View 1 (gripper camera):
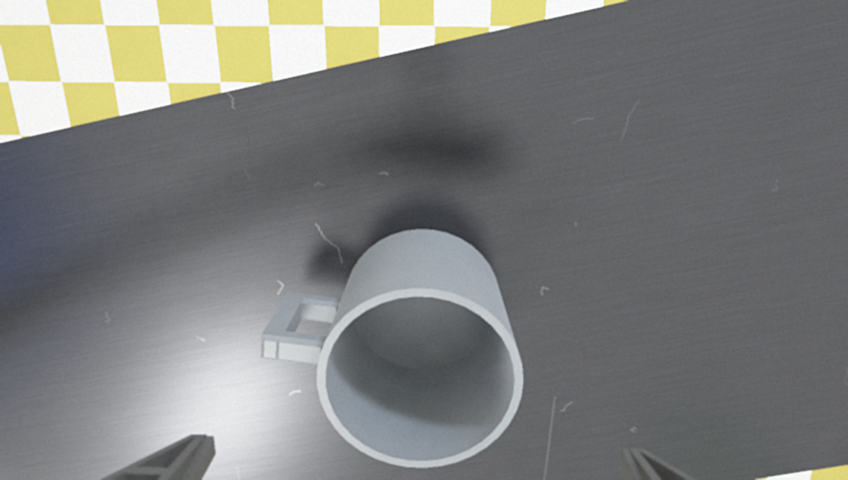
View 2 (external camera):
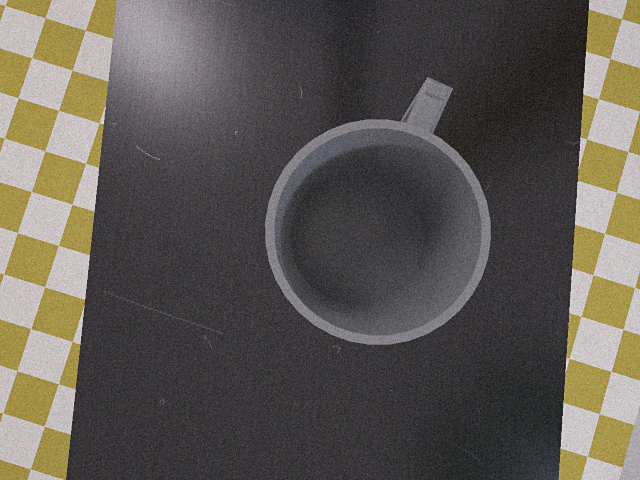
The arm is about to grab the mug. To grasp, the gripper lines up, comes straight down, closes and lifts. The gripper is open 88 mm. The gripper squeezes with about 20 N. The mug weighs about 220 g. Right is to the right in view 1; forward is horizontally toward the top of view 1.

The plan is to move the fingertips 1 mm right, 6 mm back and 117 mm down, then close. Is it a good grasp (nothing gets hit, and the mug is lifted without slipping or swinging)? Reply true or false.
false
